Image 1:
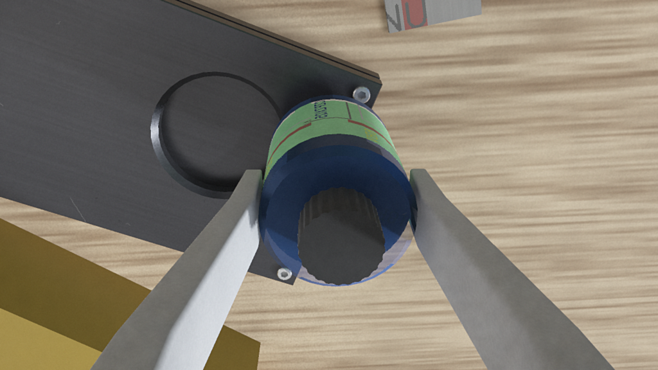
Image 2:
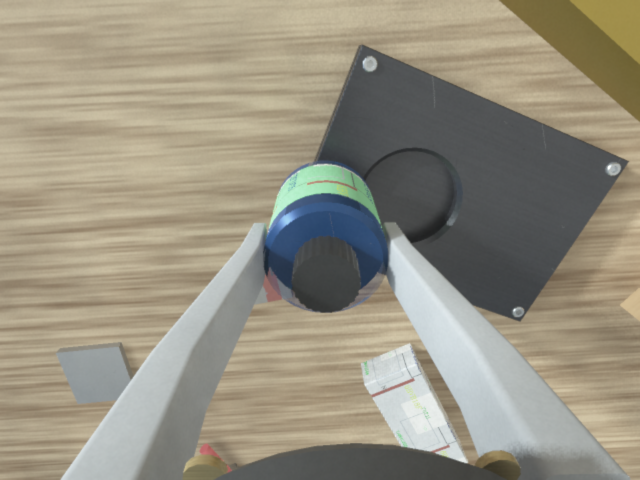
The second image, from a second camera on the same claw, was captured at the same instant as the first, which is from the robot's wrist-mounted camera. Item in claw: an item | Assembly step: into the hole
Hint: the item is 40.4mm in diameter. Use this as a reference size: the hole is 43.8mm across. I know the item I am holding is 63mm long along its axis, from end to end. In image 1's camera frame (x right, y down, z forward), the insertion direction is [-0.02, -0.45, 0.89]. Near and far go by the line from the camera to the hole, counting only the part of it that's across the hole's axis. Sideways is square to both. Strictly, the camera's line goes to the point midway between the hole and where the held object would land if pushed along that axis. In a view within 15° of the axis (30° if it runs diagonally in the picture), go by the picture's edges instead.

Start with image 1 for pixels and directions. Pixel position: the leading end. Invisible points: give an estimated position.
(330, 152)

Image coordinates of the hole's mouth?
(220, 139)

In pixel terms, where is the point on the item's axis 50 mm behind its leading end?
(338, 222)

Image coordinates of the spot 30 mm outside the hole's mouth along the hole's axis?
(203, 176)

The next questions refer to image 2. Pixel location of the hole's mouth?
(409, 200)

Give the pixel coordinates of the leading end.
(324, 205)

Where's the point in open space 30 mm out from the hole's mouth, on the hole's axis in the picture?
(426, 225)

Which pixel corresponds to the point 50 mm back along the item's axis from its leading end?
(325, 263)

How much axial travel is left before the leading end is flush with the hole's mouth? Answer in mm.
9.3 mm

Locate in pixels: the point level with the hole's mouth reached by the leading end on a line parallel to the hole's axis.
(323, 198)

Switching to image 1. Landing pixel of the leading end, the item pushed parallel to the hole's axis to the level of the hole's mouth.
(329, 141)

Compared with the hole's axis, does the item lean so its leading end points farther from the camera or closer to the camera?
Farther

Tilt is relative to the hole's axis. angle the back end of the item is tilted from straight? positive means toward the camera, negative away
+3°
